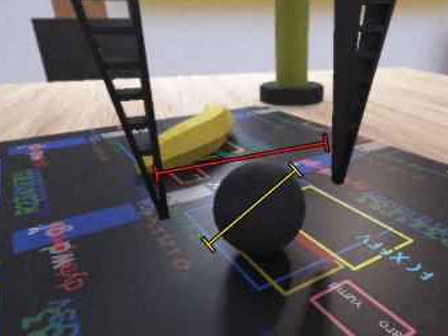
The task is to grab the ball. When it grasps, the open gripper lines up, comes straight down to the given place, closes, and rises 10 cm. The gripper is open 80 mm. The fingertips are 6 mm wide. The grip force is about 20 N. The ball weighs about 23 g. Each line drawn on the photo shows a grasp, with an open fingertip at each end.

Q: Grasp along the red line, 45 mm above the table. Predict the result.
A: The fingers miss it, and close on air.
